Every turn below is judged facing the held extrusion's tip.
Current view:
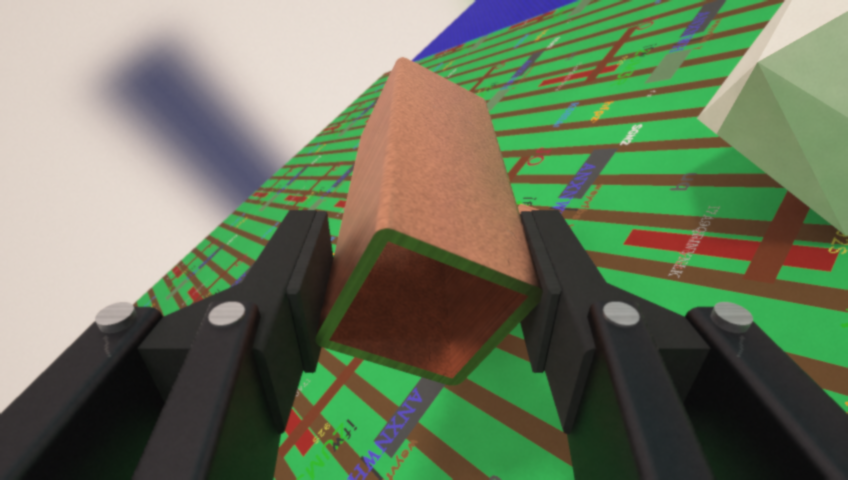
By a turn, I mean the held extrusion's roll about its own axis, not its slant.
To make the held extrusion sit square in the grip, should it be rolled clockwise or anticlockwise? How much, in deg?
27 degrees clockwise
